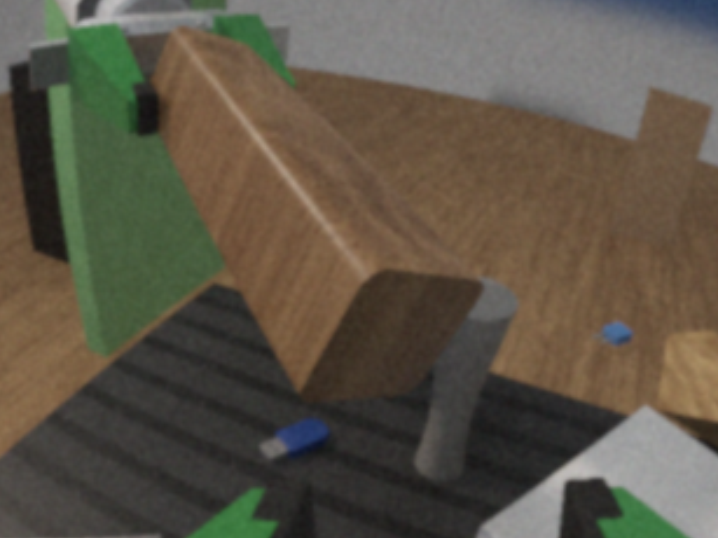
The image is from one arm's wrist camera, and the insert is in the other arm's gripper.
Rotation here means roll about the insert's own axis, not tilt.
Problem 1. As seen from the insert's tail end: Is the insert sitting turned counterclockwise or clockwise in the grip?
counterclockwise
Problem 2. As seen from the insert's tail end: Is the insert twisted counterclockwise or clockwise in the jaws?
counterclockwise
